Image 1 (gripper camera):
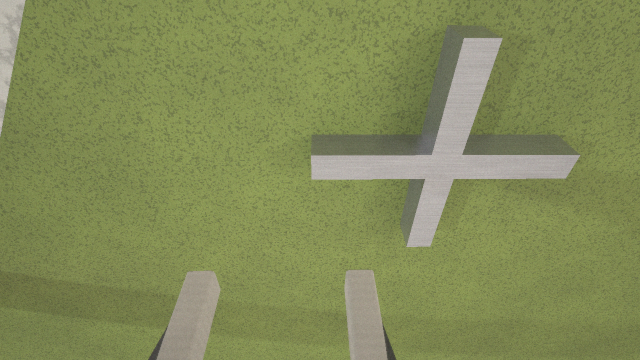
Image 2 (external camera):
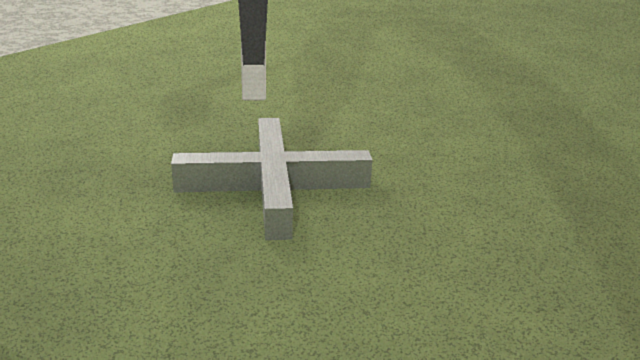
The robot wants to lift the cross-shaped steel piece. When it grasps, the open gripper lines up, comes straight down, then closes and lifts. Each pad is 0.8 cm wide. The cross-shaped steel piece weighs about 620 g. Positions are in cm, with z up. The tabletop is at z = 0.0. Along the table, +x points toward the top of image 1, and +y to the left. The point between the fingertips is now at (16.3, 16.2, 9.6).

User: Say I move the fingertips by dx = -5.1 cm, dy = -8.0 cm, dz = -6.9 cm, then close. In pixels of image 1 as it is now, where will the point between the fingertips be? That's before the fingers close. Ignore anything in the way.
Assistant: (434, 225)

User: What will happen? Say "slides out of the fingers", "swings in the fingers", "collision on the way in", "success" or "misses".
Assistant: misses

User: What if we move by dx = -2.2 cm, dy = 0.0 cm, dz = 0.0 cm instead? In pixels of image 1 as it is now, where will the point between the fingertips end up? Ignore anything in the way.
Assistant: (286, 315)

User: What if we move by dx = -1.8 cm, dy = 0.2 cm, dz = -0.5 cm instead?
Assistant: (280, 298)

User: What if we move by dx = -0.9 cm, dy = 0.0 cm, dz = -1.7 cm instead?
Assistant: (287, 252)

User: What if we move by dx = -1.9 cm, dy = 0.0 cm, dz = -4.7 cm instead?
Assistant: (292, 215)

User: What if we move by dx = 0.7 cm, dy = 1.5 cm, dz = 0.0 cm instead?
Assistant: (227, 267)

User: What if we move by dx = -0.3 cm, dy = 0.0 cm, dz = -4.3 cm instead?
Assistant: (290, 194)

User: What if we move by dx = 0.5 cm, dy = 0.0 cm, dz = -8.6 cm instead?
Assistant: (294, 127)

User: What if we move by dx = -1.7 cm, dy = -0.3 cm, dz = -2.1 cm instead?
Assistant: (296, 257)
